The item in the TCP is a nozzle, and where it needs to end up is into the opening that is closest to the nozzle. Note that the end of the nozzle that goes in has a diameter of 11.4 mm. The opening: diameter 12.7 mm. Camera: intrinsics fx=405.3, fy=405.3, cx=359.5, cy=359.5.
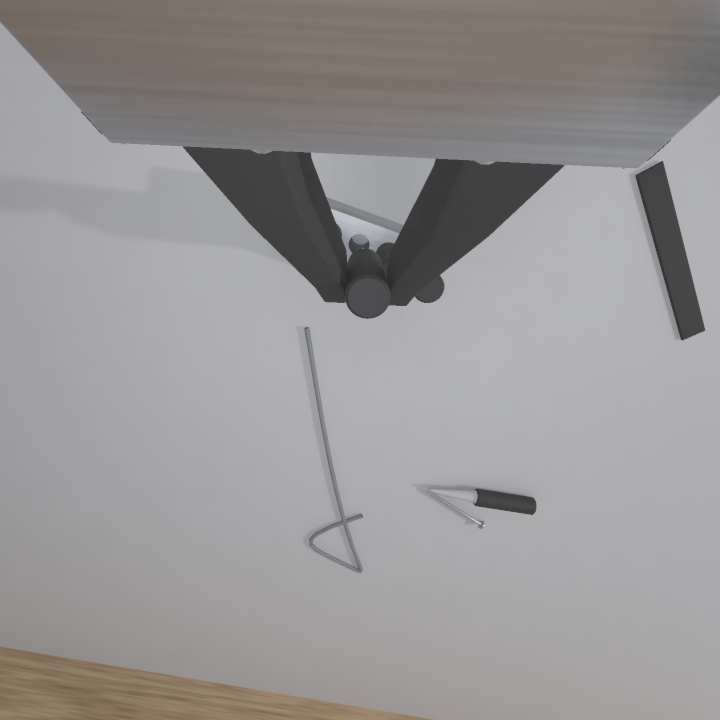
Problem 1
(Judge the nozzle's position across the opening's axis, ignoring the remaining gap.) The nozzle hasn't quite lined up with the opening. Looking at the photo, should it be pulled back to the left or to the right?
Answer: It should be pulled back to the left.
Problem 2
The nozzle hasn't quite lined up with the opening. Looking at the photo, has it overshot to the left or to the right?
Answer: It has overshot to the right.
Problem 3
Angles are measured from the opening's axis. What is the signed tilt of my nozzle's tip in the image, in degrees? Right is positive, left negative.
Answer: -2°
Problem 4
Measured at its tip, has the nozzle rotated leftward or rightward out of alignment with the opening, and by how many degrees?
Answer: Leftward, 2°
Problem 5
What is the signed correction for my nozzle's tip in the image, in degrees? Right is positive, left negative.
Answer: 2°
